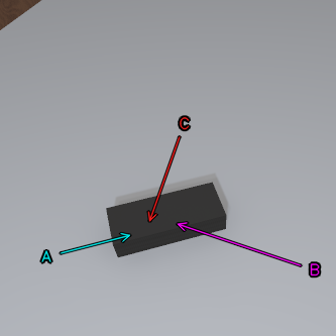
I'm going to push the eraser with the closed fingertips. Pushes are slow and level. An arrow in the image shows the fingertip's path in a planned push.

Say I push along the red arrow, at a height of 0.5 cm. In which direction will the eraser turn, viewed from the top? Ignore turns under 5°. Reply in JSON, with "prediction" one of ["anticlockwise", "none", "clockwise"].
{"prediction": "anticlockwise"}
